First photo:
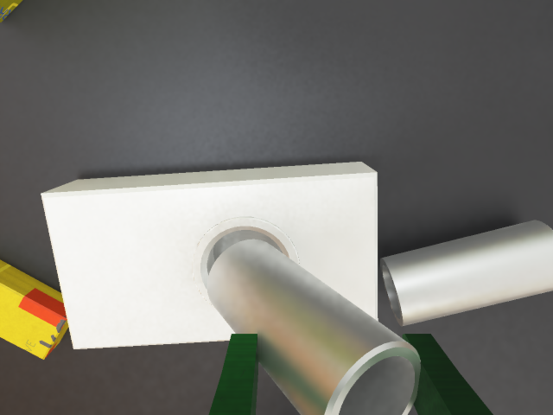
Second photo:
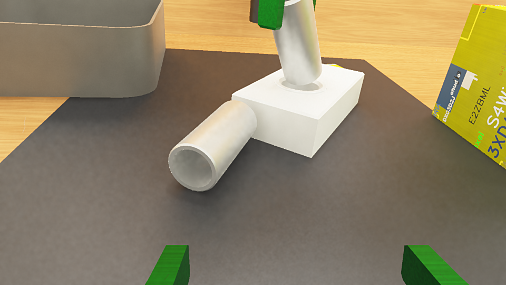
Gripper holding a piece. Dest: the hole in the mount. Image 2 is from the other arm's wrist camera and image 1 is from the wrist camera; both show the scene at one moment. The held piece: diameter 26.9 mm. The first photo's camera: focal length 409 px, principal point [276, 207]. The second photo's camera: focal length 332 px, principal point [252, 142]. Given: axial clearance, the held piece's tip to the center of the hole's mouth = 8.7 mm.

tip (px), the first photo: [246, 278]
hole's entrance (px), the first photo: [245, 269]
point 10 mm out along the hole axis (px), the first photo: [243, 281]
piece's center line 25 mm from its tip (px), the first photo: [286, 316]
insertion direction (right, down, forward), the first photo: [0.00, -0.25, 0.97]
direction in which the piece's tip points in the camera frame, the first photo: [-0.51, -0.28, 0.82]
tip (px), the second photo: [302, 71]
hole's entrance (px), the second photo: [300, 82]
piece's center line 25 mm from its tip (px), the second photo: [297, 42]
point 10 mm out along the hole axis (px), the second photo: [302, 69]
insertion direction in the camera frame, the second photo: [-0.08, 0.87, 0.49]
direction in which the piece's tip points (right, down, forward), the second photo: [0.27, 0.58, 0.77]
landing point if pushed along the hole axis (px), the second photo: [301, 83]
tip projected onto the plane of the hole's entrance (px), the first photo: [247, 267]

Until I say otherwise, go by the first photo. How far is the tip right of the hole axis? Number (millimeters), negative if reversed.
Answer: 0.5

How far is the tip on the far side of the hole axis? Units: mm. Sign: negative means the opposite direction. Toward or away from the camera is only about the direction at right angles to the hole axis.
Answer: -0.8

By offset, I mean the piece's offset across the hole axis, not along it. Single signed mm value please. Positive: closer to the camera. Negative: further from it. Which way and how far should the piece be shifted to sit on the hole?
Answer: -0.8
